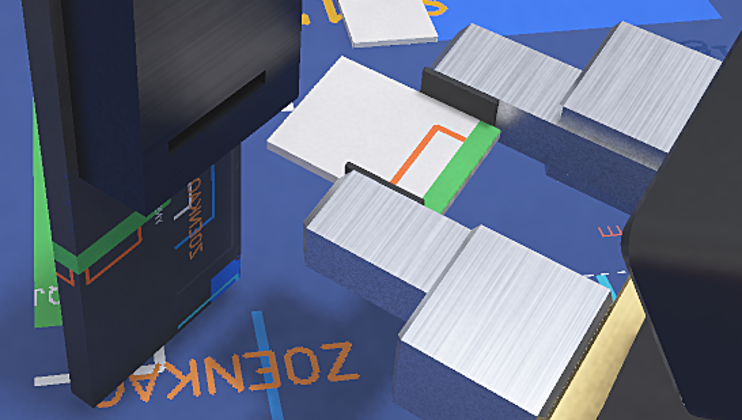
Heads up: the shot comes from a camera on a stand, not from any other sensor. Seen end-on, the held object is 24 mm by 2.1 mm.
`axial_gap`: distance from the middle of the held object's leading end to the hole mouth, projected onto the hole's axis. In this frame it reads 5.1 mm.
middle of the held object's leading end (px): [304, 100]
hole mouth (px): [218, 111]
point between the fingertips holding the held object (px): [384, 133]
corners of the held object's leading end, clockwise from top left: [341, 55], [340, 63], [266, 148], [265, 140]
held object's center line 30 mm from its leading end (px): [456, 175]
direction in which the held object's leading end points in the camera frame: [-0.82, -0.41, 0.40]
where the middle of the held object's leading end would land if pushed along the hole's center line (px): [281, 89]
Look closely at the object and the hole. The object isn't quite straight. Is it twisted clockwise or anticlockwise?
anticlockwise
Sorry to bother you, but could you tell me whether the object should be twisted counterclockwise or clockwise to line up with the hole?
Clockwise
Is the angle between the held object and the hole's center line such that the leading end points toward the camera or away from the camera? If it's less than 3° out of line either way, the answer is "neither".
toward
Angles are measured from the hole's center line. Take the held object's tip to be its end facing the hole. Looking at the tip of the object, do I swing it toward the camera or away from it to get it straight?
Away
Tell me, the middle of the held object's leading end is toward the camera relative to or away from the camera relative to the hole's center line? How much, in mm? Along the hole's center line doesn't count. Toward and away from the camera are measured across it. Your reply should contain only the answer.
away, 16.3 mm
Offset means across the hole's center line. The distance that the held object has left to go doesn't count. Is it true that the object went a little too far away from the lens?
Yes
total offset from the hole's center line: 18.3 mm
